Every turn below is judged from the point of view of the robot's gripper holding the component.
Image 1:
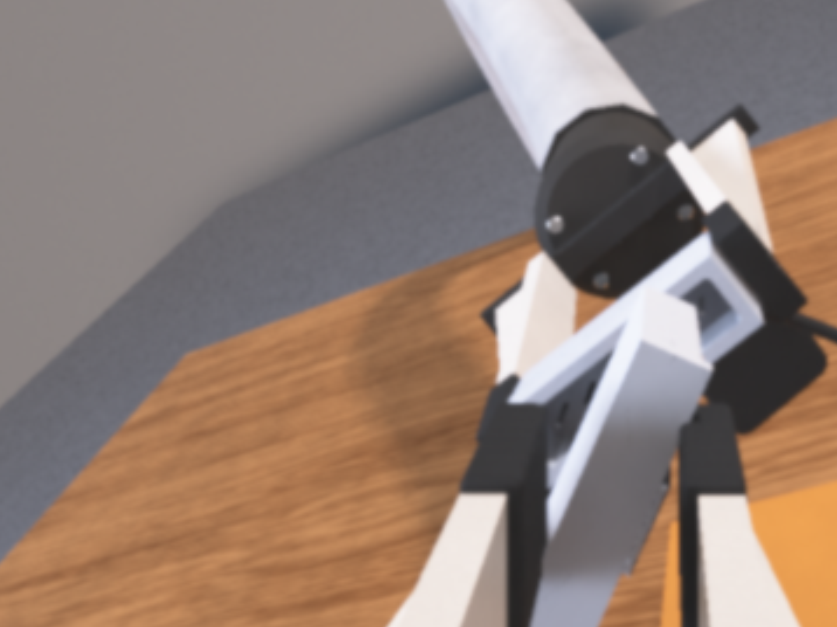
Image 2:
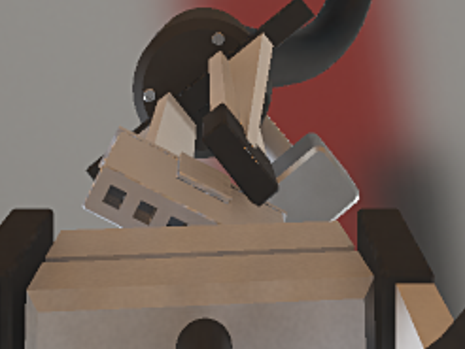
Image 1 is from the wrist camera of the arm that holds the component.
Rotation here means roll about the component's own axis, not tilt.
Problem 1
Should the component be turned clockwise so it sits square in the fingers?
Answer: no

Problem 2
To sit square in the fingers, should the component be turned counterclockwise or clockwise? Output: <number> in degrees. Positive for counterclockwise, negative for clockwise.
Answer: 24
